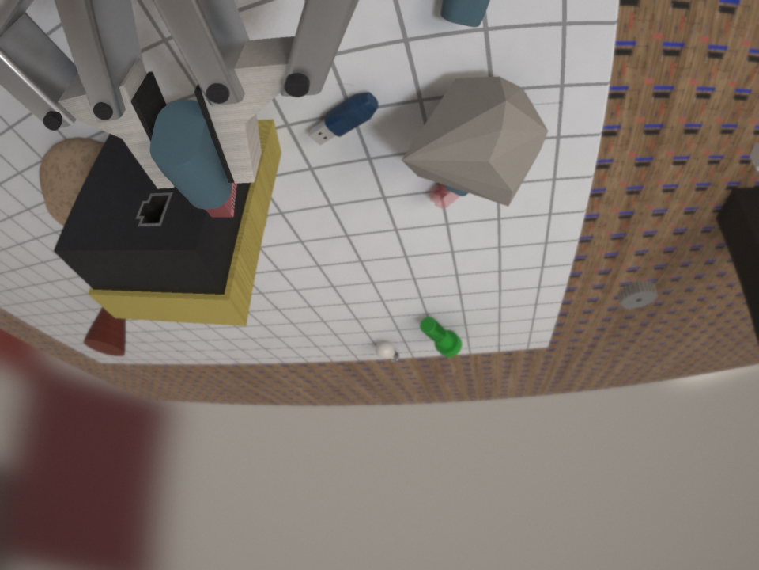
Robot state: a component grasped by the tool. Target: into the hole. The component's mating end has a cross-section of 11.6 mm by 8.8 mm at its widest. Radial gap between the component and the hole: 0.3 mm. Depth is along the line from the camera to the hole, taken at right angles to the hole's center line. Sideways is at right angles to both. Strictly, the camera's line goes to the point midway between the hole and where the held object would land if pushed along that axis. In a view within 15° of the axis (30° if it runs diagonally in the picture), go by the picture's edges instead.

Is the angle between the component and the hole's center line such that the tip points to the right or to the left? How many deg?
right, 7°
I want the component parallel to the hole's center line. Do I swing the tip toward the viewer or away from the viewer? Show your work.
If it were straight, the component would be seen about 44° from end-on
It's seen about 24° from end-on
Its back end leans 44 - 24 = 20° toward the viewer, so its tip points away from the viewer
Answer: toward
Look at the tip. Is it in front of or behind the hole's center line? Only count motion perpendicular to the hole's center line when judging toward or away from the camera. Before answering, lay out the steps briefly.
Tip at (224, 198), hole at (155, 209)
Gap along the axis ≈ 11.8 mm
Pushed straight in, it lands at (235, 222)
Its miss has a component of 52.5 px toward the viewer
Scale that way ≈ 2.13 px/mm
Offset = 52.5 / 2.13 = 24.6 mm
Answer: in front
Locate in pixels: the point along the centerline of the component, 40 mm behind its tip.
(181, 137)
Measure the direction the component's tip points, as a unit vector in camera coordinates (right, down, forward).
[-0.10, 0.14, 0.99]
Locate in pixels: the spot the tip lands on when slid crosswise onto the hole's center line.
(141, 187)
